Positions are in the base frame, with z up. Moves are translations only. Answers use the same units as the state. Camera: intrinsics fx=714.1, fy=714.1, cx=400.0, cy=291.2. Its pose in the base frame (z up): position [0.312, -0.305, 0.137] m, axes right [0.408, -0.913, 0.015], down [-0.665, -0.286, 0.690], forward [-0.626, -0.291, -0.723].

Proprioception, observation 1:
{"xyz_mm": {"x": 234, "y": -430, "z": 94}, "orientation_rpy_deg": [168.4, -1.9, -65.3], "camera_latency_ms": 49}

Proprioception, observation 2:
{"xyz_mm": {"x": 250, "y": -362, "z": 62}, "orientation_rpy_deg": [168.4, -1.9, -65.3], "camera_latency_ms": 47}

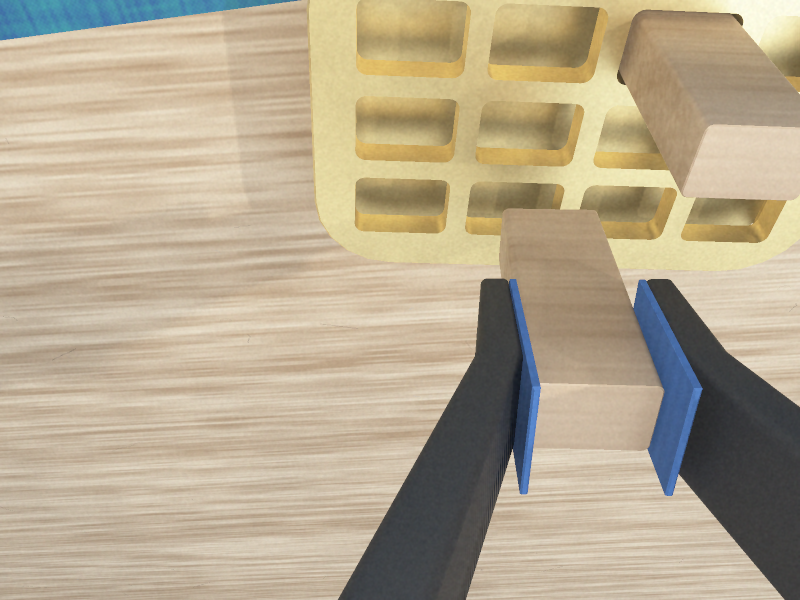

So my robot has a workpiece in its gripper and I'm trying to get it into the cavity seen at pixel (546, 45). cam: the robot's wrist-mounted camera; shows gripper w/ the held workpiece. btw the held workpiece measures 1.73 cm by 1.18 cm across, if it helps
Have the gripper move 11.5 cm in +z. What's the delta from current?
{"x": 0, "y": 0, "z": 115}

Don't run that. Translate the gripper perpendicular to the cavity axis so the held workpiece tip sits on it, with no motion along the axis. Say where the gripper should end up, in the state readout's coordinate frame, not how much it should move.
{"x": 277, "y": -348, "z": 62}
